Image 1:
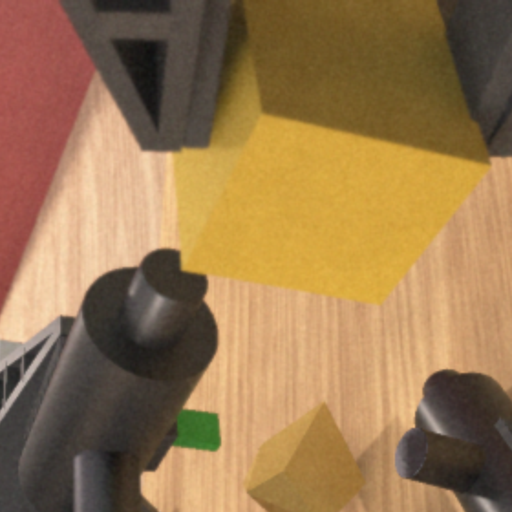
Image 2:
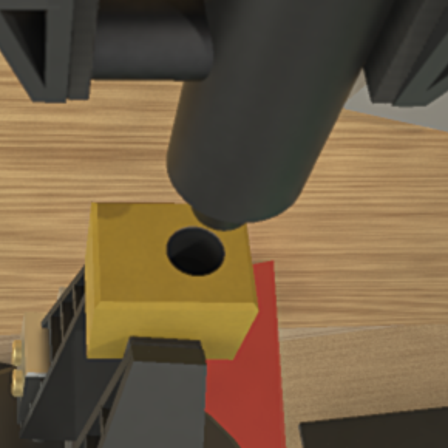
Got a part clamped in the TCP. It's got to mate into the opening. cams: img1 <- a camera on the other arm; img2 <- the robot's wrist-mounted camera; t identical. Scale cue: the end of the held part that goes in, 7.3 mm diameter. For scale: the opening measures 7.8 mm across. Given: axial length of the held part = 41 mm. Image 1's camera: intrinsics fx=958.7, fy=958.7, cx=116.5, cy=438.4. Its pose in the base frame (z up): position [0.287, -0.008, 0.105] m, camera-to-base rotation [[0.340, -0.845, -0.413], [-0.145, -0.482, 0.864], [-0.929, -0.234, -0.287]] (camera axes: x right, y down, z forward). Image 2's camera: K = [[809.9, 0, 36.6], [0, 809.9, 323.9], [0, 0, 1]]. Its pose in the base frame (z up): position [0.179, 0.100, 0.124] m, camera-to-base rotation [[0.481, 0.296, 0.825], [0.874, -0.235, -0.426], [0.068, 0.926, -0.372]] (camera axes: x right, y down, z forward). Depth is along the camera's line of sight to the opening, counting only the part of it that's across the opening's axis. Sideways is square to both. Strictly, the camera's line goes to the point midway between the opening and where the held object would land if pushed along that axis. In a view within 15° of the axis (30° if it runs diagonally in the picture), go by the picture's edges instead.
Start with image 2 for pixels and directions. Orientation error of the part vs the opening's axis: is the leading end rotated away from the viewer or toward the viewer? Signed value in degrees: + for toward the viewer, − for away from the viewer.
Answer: 0
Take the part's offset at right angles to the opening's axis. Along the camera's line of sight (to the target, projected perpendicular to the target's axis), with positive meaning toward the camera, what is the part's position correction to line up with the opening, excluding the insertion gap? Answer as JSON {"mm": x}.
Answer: {"mm": -2.8}
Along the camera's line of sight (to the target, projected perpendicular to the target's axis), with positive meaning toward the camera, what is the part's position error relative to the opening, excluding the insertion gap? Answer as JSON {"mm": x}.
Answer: {"mm": 2.8}
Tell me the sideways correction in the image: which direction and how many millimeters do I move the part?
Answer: Left, 1.2 mm
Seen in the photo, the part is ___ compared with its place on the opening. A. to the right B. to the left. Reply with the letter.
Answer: A
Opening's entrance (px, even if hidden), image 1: [262, 173]
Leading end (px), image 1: [175, 274]
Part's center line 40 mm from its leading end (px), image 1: [76, 471]
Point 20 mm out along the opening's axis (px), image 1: [185, 315]
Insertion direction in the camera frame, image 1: [0.28, -0.52, -0.81]
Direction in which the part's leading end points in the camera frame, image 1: [0.28, -0.52, -0.81]
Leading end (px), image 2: [220, 206]
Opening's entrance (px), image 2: [195, 251]
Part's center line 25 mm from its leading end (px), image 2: [278, 44]
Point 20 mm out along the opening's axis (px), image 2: [227, 155]
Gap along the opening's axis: 14.4 mm
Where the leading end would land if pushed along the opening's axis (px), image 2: [198, 270]
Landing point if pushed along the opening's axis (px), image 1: [229, 165]
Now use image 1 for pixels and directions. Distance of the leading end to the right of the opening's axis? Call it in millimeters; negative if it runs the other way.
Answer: -2.8
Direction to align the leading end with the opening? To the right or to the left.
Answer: Right
